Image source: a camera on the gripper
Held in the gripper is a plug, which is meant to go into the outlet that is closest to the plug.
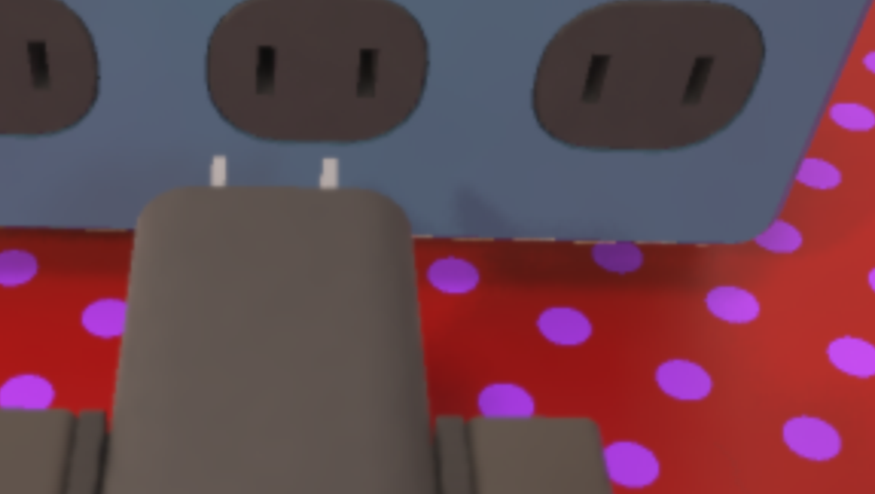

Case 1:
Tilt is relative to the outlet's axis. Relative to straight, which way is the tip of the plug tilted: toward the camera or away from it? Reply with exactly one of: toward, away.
away
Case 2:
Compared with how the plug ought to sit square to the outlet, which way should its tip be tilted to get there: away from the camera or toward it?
Toward it
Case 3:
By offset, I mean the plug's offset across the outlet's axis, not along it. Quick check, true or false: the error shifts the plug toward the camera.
False
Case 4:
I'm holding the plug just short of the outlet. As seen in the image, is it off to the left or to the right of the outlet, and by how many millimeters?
To the left, 5.1 mm
